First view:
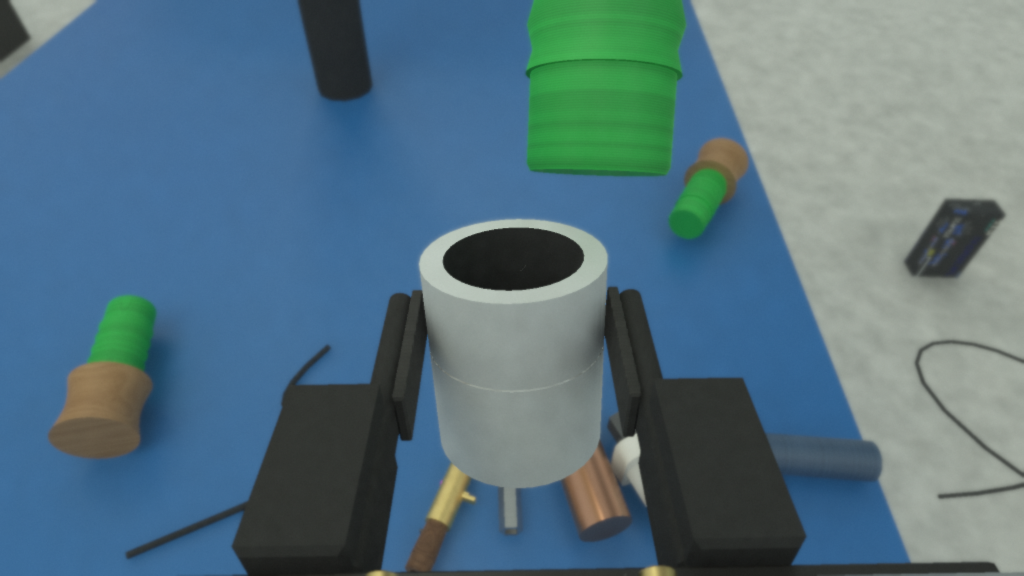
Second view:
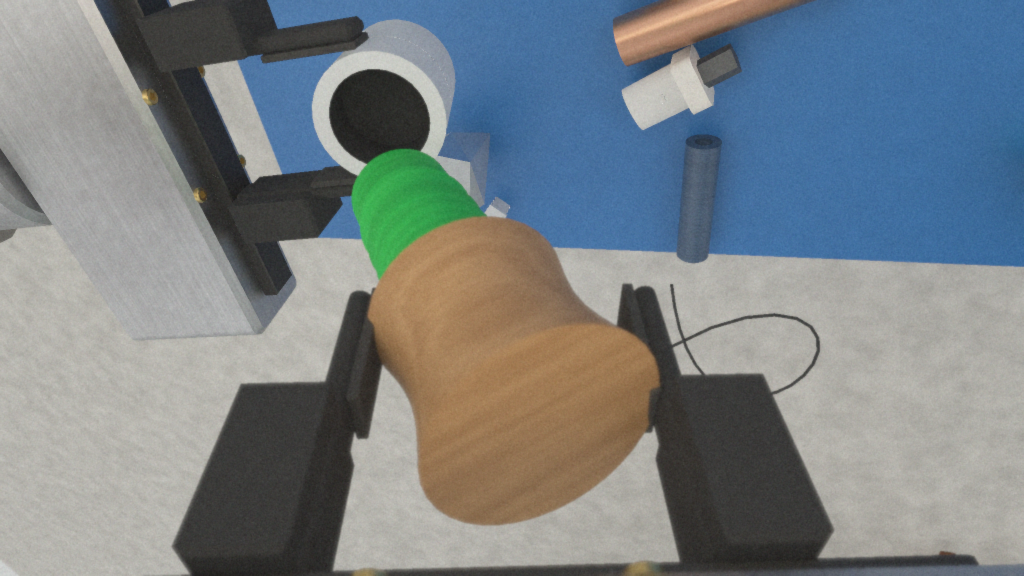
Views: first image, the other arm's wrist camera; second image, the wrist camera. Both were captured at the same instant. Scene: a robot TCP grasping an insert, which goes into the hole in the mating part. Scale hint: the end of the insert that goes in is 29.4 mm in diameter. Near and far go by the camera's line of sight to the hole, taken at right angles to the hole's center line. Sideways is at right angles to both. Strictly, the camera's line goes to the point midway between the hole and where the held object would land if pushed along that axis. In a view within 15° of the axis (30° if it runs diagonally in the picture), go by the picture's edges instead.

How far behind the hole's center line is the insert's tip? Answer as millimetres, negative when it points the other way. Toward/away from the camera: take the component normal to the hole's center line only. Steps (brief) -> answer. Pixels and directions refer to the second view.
The second view: leading end at (401, 194), hole at (379, 120)
The first view: leading end at (597, 173), hole at (513, 255)
Let g be the gap along the axis, d the offset away from the second view's camera, and s the offset to the right in the second view
s ≈ 13.5 mm
In the second view it looks 16.3 mm out along the axis: 0.36 g + 0.93 d - 0.09 s = 16.3
In the first view it looks 16.4 mm out along the axis: 0.9 g - 0.26 d + 0.36 s = 16.4
Solving: g = 16.4 mm, d = 12.5 mm
Answer: 12.5
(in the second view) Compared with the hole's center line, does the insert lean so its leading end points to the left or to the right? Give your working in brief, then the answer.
Leading end at (401, 194)
50 mm back along its center line: (453, 281)
If it were straight, that would be at (372, 288)
The difference has a component of 72.7 px to the right
At about 4.37 px/mm, that's 72.7 / 4.37 = 16.6 mm
Its rear end leans asin(16.6 / 50) = 19° that way, so its leading end points to the left
Answer: left
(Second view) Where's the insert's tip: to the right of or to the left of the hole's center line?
right
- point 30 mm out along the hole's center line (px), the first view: (507, 115)
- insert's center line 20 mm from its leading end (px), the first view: (602, 72)
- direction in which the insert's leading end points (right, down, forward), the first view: [-0.04, 0.99, 0.14]
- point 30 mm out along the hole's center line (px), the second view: (361, 157)
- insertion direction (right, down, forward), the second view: [-0.03, -0.55, 0.84]
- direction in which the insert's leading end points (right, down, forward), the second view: [-0.39, -0.51, 0.77]
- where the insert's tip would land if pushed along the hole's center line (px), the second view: (407, 172)
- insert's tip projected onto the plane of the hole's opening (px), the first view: (595, 245)
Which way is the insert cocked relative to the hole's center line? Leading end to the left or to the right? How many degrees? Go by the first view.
left, 3°
